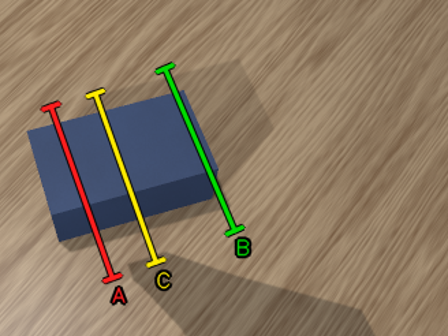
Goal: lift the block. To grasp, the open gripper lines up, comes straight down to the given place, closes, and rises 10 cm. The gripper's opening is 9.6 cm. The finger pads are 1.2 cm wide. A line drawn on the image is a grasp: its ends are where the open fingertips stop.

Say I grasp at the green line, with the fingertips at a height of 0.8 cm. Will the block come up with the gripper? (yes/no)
yes
